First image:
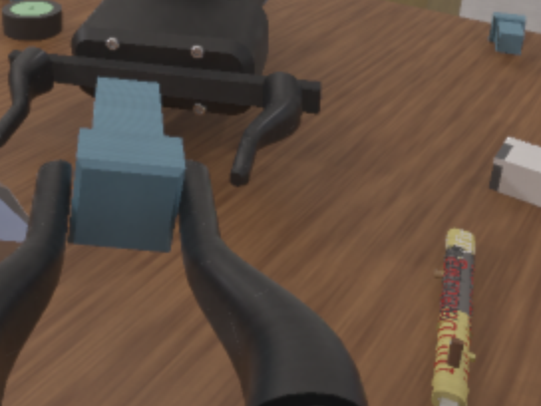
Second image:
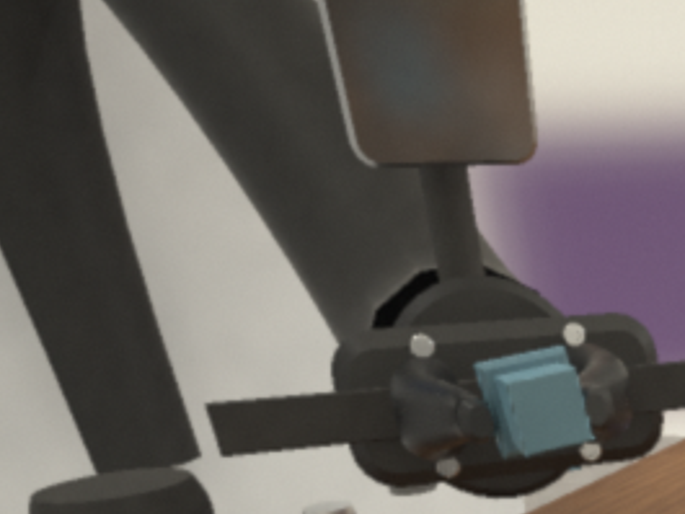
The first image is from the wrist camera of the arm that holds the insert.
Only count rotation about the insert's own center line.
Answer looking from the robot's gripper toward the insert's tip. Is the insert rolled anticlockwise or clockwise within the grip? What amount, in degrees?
7° clockwise

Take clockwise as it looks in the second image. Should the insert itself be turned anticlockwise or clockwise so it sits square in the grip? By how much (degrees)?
7° clockwise

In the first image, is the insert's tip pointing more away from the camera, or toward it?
away
